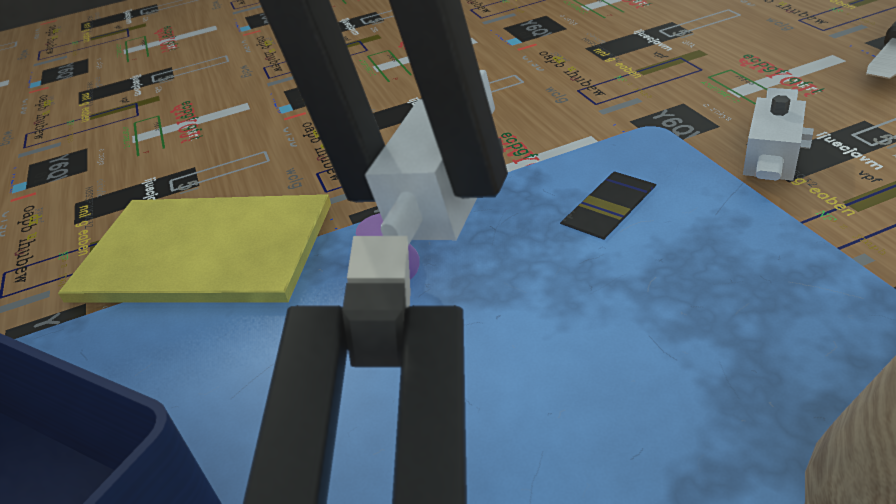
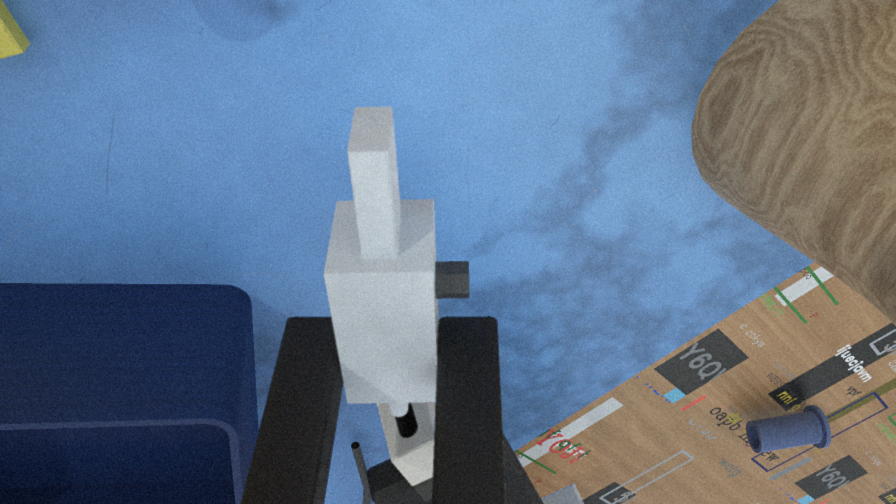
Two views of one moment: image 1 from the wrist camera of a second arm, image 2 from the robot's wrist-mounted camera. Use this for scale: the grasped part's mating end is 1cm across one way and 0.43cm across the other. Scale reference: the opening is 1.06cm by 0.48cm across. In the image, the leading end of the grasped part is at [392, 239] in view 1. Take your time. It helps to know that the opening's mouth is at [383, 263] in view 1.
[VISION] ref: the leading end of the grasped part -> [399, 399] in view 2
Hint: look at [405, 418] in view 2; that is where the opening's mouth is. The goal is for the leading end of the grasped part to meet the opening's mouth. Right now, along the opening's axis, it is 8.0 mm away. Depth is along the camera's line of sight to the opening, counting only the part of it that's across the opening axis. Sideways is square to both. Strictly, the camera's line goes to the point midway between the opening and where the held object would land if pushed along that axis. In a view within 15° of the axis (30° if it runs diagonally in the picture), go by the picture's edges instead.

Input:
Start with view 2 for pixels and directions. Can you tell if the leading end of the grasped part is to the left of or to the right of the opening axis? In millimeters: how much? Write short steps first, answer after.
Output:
Leading end at [399, 399], opening at [405, 418]
Gap along the axis ≈ 8.0 mm
Pushed straight in, it lands at [412, 416]
Its miss has a component of 6.4 px right
Scale that way ≈ 4.31 px/mm
Offset = 6.4 / 4.31 = 1.5 mm
Answer: Right, 1.5 mm
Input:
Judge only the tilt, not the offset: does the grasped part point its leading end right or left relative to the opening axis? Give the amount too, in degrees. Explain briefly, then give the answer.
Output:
Leading end at [399, 399]
50 mm back along its center line: [381, 231]
If it were straight, that would be at [295, 257]
The difference has a component of 84.2 px right
At about 5.53 px/mm, that's 84.2 / 5.53 = 15.2 mm
Its back end leans asin(15.2 / 50) = 18° that way, so its leading end points left
Answer: Left, 18°
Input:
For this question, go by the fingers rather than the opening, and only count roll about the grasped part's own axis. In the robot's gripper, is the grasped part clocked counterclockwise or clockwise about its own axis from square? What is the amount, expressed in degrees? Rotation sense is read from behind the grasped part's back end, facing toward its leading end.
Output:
Counterclockwise, 1°
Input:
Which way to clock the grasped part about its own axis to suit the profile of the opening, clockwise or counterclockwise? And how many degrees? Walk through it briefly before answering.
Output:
Across its leading end, its midline runs from [390, 399] to [408, 399]
Matched to the opening, that would run from [390, 401] to [407, 397]
So it's rolled about 15° clockwise
Answer: Counterclockwise, 15°
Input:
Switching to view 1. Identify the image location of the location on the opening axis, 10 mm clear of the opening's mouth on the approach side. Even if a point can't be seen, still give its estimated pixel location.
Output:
[386, 235]
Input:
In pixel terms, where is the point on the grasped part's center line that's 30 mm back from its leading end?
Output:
[434, 168]
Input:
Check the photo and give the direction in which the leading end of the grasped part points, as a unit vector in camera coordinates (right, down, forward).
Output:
[-0.32, 0.64, -0.69]
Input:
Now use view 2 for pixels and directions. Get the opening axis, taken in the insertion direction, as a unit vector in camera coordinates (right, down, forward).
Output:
[0.33, 0.65, 0.68]
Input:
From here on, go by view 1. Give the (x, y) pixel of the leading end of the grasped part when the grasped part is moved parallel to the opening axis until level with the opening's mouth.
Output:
[390, 263]
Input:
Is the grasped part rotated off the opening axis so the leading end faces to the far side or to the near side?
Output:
Far side
